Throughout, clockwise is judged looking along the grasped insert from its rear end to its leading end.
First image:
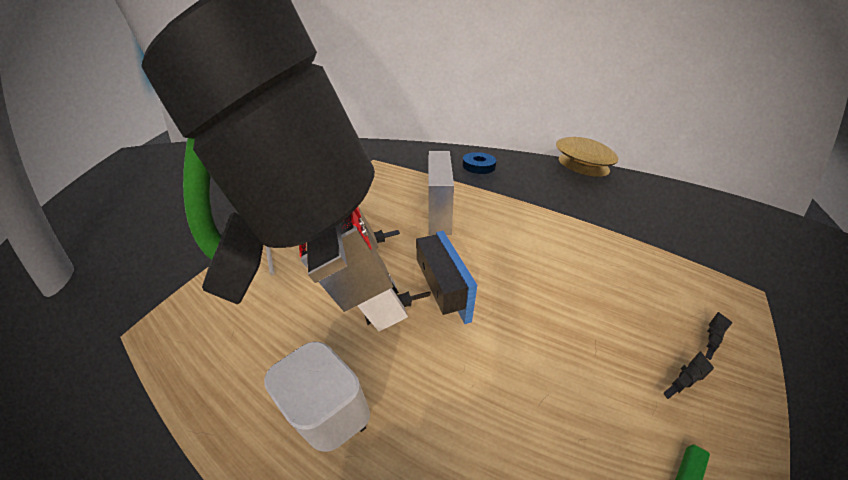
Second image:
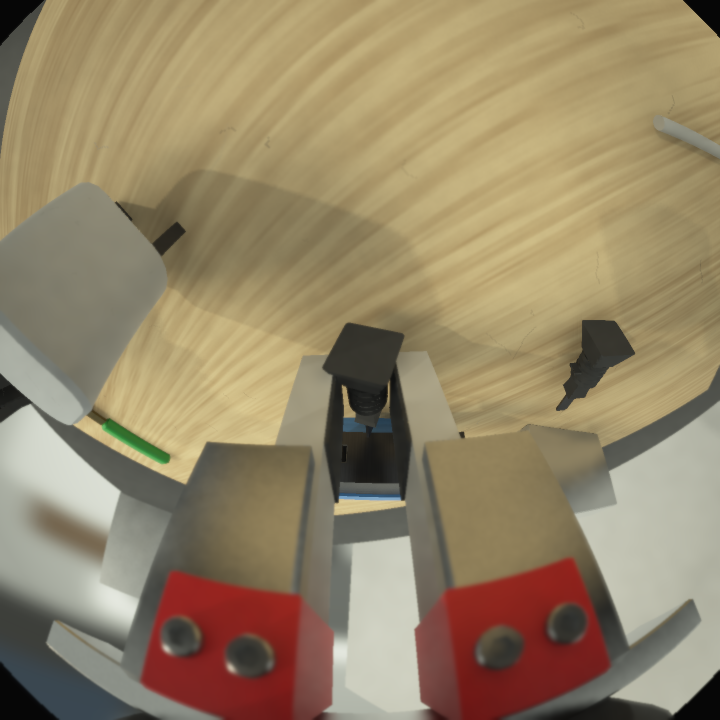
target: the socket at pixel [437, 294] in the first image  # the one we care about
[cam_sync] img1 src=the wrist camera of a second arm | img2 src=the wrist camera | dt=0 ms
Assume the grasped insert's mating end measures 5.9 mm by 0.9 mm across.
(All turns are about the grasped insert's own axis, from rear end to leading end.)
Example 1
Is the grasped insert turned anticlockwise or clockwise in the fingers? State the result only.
Clockwise
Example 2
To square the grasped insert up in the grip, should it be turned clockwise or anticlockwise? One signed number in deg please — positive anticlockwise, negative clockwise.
20
